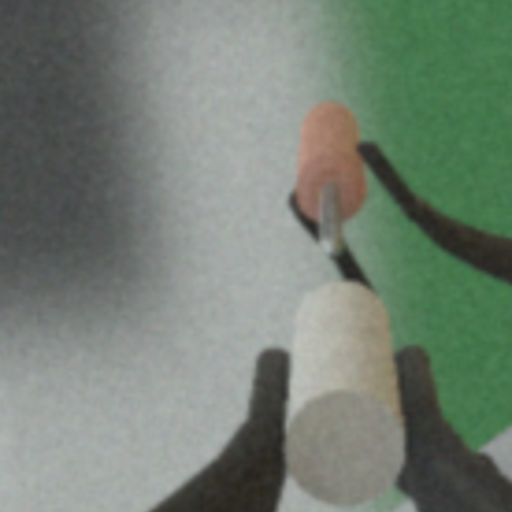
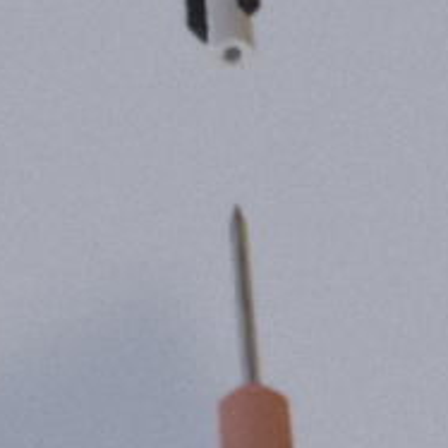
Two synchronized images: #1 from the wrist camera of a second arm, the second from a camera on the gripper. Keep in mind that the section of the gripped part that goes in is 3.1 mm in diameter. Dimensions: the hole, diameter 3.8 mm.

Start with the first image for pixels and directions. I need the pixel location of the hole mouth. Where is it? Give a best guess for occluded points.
(342, 326)
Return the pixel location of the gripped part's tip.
(332, 251)
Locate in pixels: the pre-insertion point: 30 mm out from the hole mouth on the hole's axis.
(340, 254)
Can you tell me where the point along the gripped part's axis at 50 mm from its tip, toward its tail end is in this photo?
(331, 177)
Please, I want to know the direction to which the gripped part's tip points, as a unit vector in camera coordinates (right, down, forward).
[-0.01, 0.09, -1.00]
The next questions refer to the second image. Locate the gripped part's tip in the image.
(236, 202)
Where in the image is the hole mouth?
(233, 55)
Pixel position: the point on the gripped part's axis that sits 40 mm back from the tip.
(252, 402)
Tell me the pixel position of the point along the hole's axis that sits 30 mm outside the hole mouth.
(243, 164)
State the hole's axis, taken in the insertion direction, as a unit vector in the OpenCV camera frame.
[-0.07, -0.82, 0.57]
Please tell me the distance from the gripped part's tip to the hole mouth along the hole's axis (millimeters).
40 mm
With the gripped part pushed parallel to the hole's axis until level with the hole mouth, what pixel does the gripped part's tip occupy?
(223, 51)
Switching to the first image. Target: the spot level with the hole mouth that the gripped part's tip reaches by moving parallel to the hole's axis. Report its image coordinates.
(333, 346)
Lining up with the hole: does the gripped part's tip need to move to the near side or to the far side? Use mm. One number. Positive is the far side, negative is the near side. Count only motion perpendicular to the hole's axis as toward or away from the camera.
-2
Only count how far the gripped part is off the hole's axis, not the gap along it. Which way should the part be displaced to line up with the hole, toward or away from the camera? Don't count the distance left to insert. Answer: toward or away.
toward
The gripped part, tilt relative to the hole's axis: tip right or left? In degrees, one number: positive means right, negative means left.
0
